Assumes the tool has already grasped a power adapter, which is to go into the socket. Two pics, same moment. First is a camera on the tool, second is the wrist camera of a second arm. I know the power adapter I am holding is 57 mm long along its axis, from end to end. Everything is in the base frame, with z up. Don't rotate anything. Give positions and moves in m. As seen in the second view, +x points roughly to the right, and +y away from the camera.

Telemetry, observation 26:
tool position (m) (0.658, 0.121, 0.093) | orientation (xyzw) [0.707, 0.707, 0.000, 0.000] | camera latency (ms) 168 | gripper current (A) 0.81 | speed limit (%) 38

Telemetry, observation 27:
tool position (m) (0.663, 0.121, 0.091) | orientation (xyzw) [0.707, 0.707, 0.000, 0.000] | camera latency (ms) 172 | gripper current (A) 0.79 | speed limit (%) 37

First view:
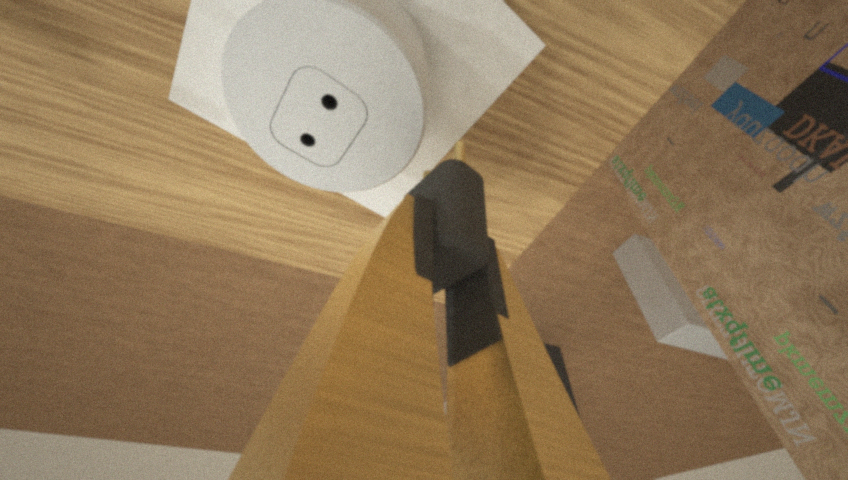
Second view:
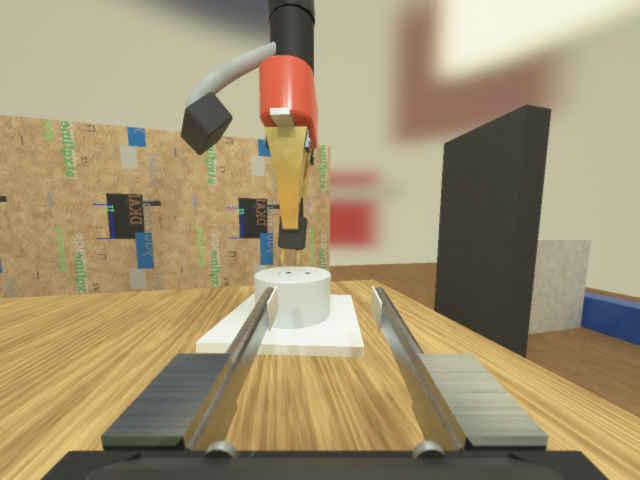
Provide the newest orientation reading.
[0.707, 0.707, 0.000, 0.000]

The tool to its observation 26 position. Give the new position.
(0.658, 0.121, 0.093)
